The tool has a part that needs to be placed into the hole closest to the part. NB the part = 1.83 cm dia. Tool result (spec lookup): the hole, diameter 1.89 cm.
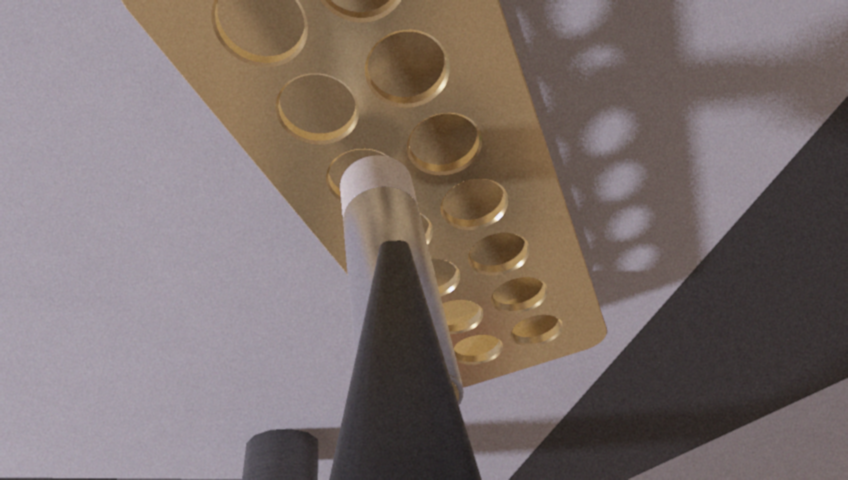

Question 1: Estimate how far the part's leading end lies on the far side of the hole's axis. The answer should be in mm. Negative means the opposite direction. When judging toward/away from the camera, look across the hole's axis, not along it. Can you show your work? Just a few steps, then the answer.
Tip at (376, 185), hole at (363, 178)
Gap along the axis ≈ 10.0 mm
Pushed straight in, it lands at (374, 161)
Its miss has a component of 16.9 px nearer to the camera
Scale that way ≈ 2.91 px/mm
Offset = 16.9 / 2.91 = 5.8 mm
Answer: -5.8
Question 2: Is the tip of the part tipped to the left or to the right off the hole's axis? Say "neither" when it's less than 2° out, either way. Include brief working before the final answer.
Tip at (376, 185)
20 mm back along its center line: (384, 235)
If it were straight, that would be at (380, 240)
The difference has a component of 4.3 px to the right
At about 4.33 px/mm, that's 4.3 / 4.33 = 1.0 mm
Its rear end leans asin(1.0 / 20) = 3° that way, so its tip points to the left
Answer: Left
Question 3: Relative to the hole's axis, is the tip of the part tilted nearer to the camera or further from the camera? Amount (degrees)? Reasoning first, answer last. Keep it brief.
If it were straight, the part would be seen about 40° from end-on
It's seen about 36° from end-on
Its rear end leans 40 - 36 = 4° nearer to the camera, so its tip points further from the camera
Answer: 4° further
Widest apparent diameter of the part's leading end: 71 px
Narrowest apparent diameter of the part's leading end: 58 px
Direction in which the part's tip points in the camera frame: [-0.16, -0.65, 0.74]
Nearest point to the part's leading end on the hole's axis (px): (364, 202)
